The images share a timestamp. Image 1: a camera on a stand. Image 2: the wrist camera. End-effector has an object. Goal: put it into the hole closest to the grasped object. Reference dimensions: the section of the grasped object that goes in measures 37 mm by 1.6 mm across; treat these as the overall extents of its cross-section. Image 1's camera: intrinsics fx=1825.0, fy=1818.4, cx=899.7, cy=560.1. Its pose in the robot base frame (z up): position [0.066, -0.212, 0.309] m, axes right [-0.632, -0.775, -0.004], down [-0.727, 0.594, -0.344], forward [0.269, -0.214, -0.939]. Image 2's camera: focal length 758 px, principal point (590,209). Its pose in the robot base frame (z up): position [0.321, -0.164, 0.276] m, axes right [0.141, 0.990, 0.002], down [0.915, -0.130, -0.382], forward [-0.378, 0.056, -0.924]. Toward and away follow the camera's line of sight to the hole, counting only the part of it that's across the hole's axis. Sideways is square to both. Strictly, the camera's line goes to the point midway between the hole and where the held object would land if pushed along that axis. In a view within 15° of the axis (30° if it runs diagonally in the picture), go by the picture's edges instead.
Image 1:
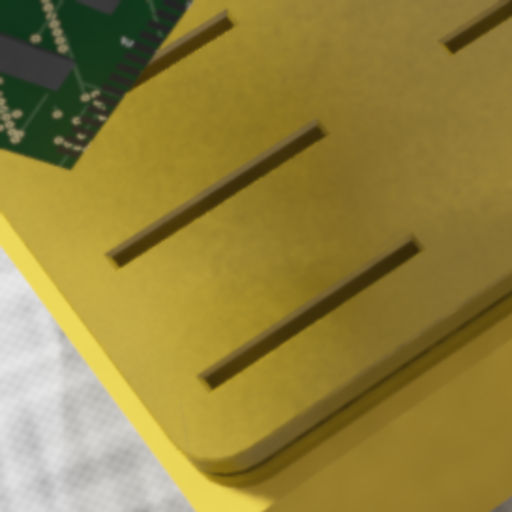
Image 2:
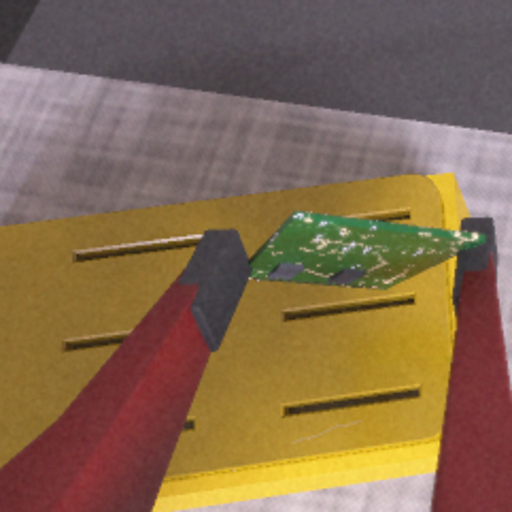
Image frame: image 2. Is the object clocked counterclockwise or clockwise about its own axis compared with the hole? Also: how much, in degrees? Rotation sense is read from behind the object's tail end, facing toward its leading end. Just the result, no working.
5° clockwise
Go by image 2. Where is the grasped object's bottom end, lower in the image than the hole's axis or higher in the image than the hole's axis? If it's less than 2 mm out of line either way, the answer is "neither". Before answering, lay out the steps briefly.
Leading end at (314,281), hole at (349,306)
Gap along the axis ≈ 30.2 mm
Pushed straight in, it lands at (348,311)
Its miss has a component of 5.1 px toward the bottom of the picture
Scale that way ≈ 3.36 px/mm
Offset = 5.1 / 3.36 = 1.5 mm
Answer: neither
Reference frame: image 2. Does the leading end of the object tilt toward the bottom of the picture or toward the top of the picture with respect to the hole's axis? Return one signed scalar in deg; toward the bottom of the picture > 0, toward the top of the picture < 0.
-5
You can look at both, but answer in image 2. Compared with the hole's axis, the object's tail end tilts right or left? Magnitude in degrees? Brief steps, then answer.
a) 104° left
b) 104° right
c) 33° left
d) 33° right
Leading end at (314,281)
50 mm back along its center line: (375,241)
If it were straight, that would be at (228,206)
The difference has a component of 135.6 px right
At about 5.02 px/mm, that's 135.6 / 5.02 = 27.0 mm
Its tail end leans asin(27.0 / 50) = 33° that way, so its leading end points left
Answer: d
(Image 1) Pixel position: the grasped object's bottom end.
(138,73)
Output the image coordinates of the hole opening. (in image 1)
(218,193)
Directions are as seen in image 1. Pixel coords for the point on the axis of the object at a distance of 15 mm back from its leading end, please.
(42,37)
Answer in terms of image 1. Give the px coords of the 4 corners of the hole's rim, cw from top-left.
(109,254), (315,122), (324,133), (118,266)
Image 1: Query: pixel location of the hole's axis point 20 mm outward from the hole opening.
(170,121)
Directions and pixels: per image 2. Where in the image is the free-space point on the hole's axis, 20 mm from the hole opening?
(327,287)
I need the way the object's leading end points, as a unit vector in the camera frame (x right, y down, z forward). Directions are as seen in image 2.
[-0.54, 0.24, 0.81]
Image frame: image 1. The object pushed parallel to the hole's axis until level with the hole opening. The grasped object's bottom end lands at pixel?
(214,186)
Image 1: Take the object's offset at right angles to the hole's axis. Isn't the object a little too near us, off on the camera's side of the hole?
No
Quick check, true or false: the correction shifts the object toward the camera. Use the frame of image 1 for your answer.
True
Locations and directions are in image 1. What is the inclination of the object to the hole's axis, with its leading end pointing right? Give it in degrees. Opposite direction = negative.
32
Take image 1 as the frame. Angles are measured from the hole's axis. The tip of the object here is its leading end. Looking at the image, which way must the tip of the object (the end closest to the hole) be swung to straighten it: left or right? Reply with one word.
left
